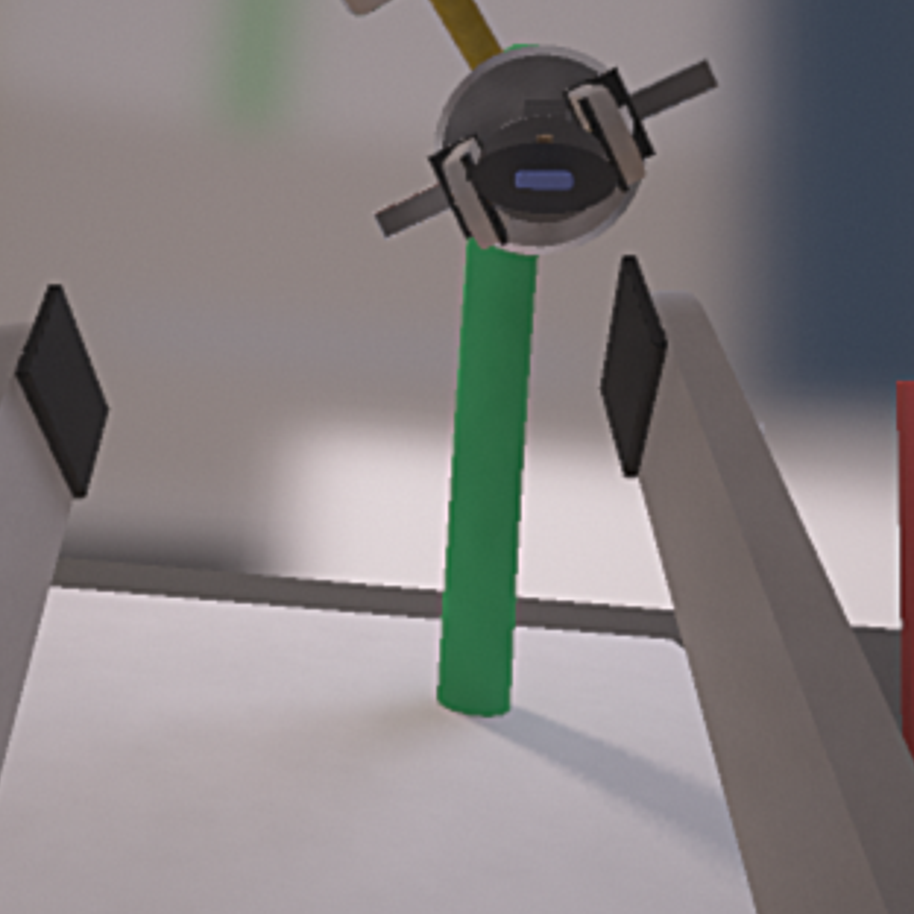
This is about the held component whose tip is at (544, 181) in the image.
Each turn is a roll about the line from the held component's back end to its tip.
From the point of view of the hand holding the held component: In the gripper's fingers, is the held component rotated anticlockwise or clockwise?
anticlockwise

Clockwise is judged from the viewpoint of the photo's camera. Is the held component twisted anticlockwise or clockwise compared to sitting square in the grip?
clockwise
